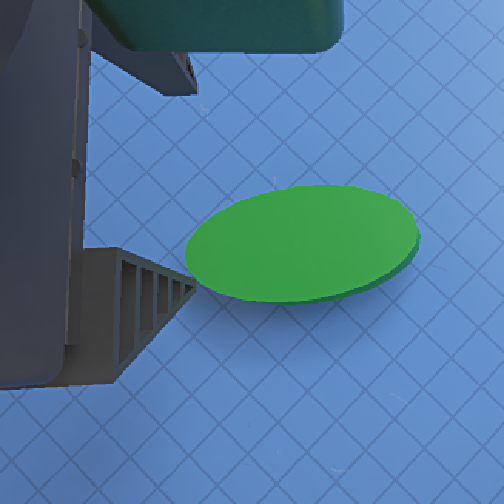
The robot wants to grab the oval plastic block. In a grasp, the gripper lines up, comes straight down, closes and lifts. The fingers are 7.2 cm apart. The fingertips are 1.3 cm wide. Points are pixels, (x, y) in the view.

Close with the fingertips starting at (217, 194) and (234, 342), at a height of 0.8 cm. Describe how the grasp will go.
It's held firmly, and lifts cleanly.
